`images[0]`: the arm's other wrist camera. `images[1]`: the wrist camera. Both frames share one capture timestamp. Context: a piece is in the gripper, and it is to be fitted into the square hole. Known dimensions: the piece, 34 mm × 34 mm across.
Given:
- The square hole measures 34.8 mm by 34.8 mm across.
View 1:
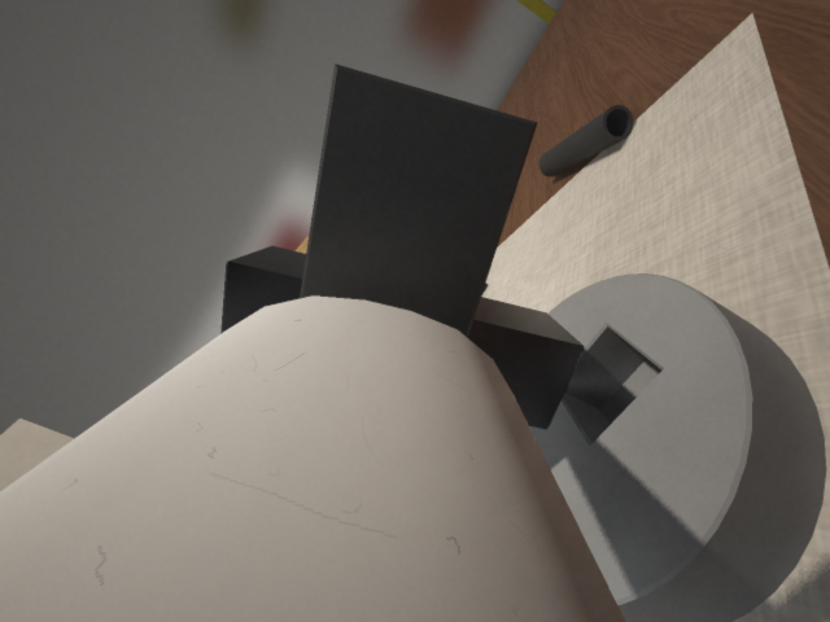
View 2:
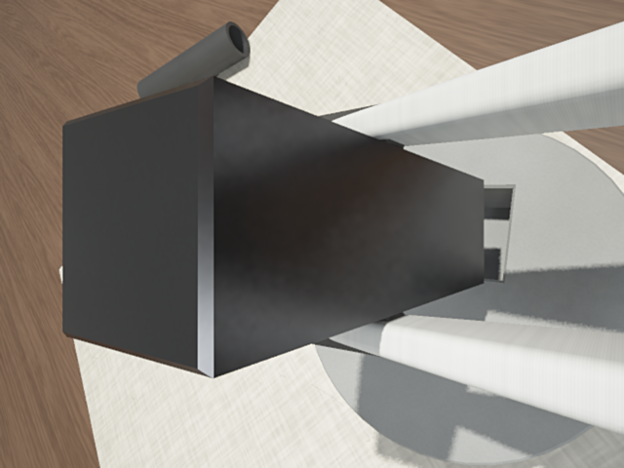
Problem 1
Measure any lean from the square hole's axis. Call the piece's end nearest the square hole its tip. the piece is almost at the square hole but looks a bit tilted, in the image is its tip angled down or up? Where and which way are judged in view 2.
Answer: its tip is angled up.

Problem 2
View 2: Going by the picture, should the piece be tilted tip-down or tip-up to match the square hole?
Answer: tip-down

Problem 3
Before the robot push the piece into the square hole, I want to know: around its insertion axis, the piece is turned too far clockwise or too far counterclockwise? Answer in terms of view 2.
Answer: Too far counterclockwise

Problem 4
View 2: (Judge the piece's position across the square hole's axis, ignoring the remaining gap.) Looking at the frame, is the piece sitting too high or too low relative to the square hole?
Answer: Too low

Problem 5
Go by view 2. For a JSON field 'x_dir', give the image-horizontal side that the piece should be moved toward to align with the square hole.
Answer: right

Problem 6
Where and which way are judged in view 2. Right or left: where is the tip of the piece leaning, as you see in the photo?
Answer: right
